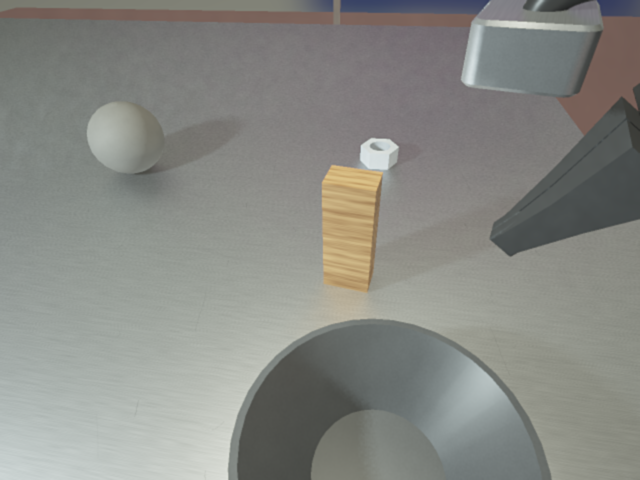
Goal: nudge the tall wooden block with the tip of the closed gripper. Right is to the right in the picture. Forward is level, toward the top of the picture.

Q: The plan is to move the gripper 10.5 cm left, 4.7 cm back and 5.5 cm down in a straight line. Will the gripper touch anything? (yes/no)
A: yes
